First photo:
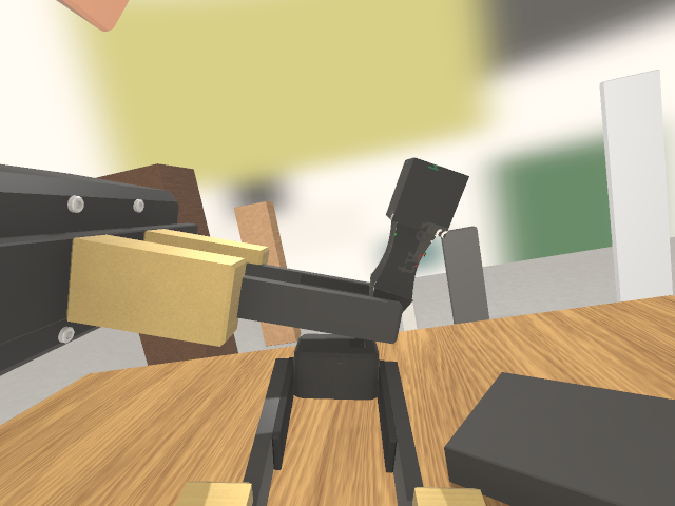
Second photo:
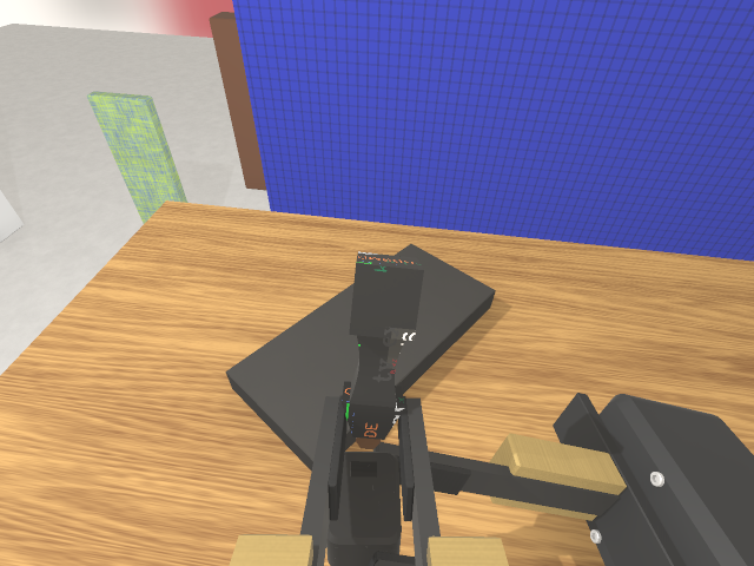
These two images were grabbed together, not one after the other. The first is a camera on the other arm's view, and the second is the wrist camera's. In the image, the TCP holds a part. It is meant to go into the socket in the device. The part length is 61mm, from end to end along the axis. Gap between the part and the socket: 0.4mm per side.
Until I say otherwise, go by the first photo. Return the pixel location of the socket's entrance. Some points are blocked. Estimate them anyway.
[357, 343]
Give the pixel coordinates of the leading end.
[372, 333]
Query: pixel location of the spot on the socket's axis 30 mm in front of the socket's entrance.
[360, 261]
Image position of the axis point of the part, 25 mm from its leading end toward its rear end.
[396, 270]
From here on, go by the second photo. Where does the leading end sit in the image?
[366, 446]
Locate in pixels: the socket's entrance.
[363, 469]
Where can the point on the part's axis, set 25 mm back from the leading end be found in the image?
[375, 376]
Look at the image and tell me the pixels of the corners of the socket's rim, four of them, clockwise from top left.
[350, 461], [377, 461], [376, 477], [349, 476]
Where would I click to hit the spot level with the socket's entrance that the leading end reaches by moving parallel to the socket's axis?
[366, 454]
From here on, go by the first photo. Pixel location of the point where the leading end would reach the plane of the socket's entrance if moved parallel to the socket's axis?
[372, 344]
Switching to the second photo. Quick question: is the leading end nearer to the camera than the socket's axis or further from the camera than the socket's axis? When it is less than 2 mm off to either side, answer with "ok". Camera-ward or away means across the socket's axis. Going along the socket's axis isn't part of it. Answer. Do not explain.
further
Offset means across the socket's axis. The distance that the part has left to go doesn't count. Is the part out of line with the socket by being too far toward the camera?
No
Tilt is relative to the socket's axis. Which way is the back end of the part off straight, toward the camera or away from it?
Away from the camera, by 16.6°.
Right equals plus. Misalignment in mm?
1.0 mm
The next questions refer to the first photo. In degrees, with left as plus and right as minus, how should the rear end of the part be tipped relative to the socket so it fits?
+17.0°
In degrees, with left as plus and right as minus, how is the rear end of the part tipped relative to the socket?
-17.0°
